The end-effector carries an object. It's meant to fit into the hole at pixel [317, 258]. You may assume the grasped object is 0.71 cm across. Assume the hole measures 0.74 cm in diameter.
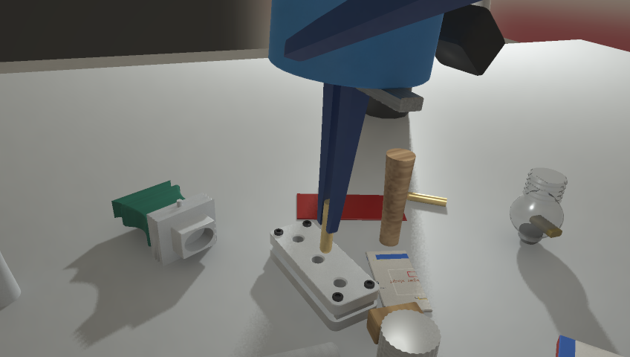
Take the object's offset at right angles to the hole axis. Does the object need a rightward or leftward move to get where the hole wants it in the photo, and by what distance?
Leftward, 4.3 mm
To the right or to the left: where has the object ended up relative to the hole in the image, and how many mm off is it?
To the right, 4.3 mm
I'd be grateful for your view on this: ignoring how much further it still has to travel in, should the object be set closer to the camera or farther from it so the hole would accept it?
farther
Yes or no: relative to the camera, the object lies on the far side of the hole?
No
